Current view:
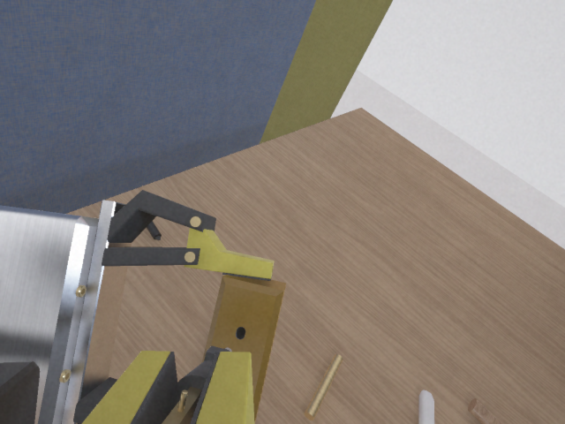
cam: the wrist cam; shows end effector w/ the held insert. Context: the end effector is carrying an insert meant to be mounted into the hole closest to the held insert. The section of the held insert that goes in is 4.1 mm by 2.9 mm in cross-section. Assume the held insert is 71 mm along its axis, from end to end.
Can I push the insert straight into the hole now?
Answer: Yes. It's lined up and straight, so slide it straight in.
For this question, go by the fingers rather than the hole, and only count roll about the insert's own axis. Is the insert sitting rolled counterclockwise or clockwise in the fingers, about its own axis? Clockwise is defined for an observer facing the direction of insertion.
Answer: clockwise
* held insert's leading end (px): (227, 354)
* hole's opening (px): (240, 333)
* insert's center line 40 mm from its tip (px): (184, 418)
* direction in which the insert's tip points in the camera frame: [0.04, 0.11, 0.99]
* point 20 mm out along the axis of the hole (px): (230, 348)
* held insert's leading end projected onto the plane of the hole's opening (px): (241, 332)
